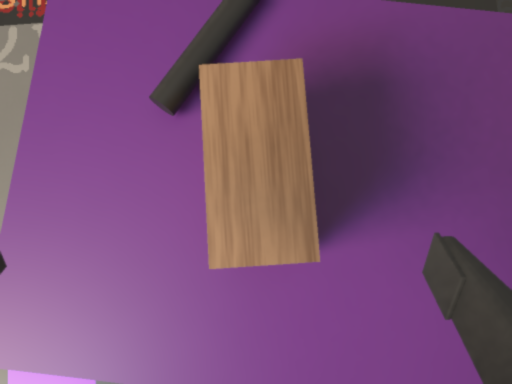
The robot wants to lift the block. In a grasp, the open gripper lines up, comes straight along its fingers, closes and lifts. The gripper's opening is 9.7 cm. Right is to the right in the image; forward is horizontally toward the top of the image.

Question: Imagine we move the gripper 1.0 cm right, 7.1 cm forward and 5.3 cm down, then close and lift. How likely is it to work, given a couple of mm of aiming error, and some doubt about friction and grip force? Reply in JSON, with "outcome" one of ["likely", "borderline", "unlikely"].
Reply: {"outcome": "borderline"}
